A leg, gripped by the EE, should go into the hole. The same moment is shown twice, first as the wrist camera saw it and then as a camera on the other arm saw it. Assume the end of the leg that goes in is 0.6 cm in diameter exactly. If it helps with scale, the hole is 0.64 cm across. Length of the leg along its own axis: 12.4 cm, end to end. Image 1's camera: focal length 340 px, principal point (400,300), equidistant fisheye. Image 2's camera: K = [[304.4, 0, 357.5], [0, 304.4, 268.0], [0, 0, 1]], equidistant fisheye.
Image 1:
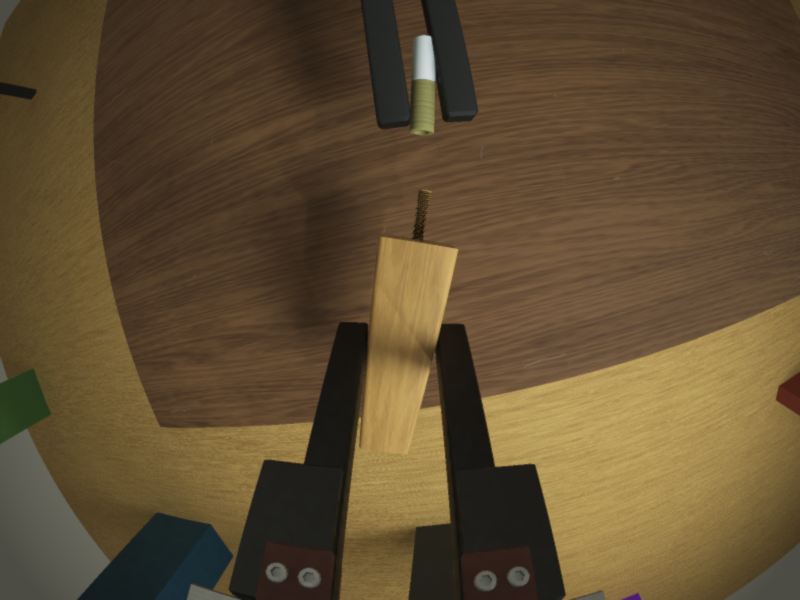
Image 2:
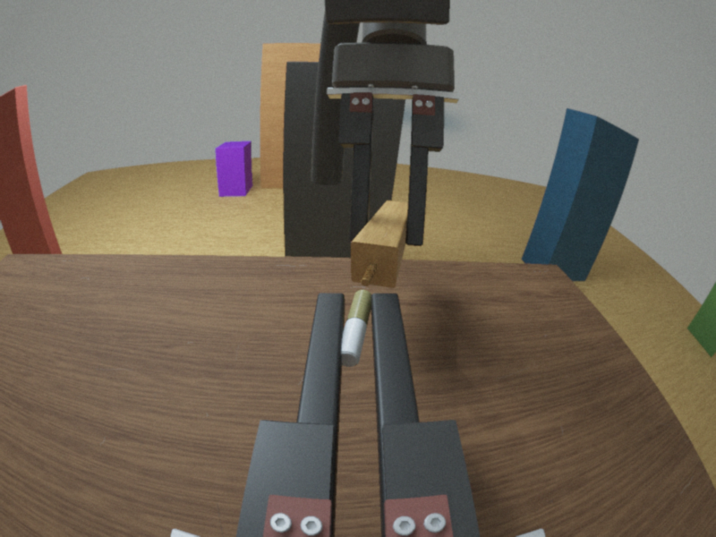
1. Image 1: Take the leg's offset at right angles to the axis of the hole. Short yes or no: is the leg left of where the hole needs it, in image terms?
No
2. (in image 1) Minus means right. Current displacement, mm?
-2.5 mm
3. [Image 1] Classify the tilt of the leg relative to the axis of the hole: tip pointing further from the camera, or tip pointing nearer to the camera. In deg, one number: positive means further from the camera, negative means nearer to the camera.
0
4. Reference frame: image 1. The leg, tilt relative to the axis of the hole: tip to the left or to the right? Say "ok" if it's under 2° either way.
Right
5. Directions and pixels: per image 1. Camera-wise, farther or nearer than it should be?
Farther
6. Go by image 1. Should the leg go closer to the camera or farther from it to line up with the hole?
Closer
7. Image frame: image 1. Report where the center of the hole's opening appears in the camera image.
(421,132)
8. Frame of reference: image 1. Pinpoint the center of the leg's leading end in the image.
(425,190)
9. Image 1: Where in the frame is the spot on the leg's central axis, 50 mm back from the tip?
(407,302)
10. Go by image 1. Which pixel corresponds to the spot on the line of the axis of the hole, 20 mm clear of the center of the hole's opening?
(419,179)
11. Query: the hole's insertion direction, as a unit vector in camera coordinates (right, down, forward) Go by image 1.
[0.04, -0.97, -0.23]
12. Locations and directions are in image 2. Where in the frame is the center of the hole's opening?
(363,297)
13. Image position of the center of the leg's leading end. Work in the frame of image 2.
(365,282)
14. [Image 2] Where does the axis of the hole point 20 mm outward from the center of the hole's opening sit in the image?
(369,277)
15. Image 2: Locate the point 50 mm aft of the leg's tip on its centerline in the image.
(382,247)
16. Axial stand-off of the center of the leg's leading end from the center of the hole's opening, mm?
24.1 mm
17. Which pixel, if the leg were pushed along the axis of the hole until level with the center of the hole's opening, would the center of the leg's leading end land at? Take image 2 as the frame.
(358,306)
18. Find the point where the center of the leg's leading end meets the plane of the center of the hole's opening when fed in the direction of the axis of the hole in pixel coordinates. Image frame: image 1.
(427,136)
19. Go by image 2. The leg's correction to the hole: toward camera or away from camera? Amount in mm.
Toward camera, 7.1 mm.
